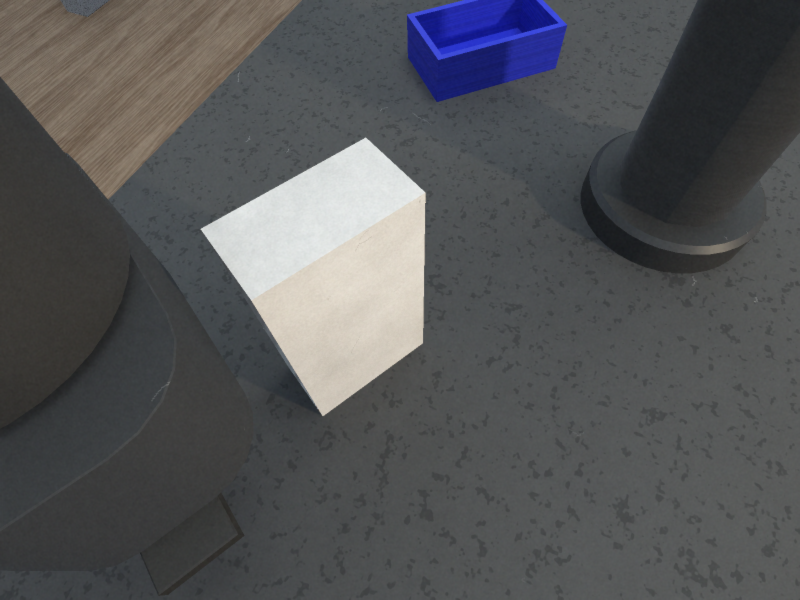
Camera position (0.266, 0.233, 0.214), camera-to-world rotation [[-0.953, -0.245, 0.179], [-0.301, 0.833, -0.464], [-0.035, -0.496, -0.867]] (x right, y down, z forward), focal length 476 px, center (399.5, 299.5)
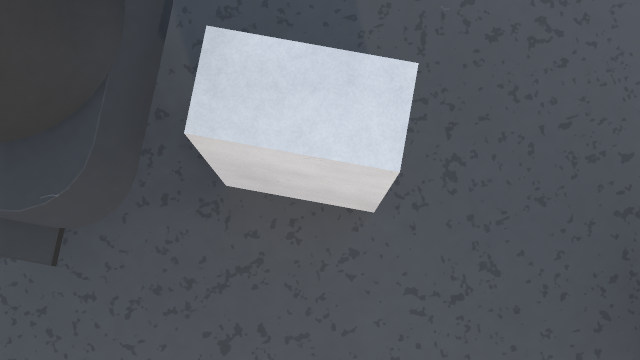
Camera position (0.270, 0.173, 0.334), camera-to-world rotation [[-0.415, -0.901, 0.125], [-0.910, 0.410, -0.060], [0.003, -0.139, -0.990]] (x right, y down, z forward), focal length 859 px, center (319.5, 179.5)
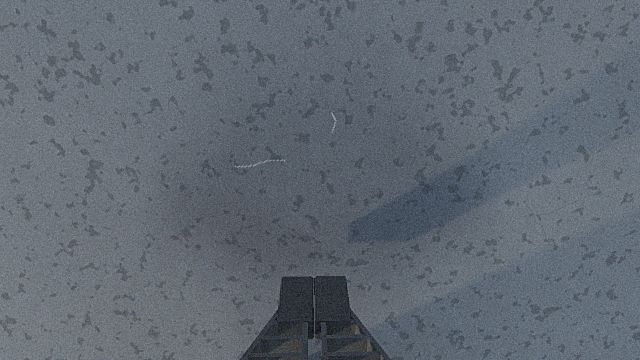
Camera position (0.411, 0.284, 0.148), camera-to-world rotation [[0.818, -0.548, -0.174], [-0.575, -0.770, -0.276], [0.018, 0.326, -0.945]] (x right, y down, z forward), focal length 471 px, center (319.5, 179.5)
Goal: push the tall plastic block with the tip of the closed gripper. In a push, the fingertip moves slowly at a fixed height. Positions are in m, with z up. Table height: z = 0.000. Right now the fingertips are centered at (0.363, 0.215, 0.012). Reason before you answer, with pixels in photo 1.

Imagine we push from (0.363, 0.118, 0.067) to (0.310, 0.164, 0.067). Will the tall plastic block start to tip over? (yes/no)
Center of mass: (340, 300)
Path: (272, 186) to (355, 313)
The push is 0.067 m up, and the edge of the base is 0.015 m past the center of mass.
Tipping takes table friction over about 0.2, and most tables have more.
Answer: yes
